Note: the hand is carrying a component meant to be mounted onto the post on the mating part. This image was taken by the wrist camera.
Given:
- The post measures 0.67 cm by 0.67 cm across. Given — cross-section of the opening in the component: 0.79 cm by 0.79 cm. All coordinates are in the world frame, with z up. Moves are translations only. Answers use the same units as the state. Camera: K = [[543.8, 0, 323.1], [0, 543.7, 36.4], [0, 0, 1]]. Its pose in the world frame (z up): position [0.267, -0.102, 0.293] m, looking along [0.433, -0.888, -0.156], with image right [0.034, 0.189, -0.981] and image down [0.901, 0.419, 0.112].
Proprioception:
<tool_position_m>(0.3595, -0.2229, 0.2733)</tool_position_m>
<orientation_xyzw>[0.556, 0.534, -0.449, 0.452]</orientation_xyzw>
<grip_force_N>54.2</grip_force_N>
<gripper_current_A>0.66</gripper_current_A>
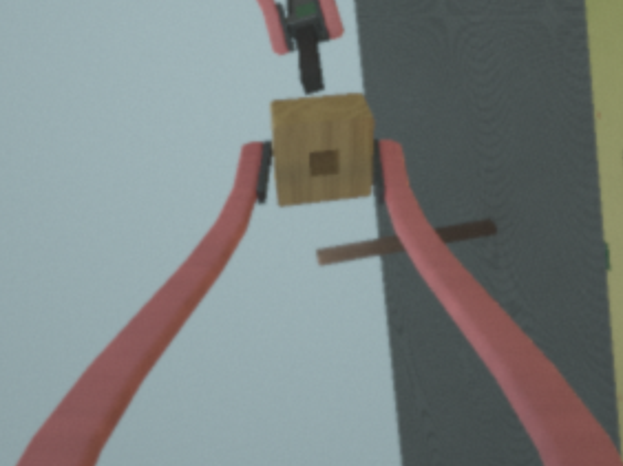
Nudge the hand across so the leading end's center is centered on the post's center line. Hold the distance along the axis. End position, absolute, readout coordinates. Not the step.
(0.3595, -0.2229, 0.2733)
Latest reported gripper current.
0.66 A
